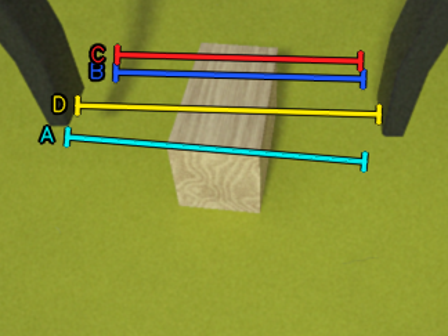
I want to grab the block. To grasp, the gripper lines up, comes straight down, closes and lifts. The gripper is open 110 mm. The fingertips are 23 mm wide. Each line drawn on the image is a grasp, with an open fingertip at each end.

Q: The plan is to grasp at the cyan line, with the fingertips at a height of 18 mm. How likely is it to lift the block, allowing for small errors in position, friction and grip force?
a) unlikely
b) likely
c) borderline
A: b
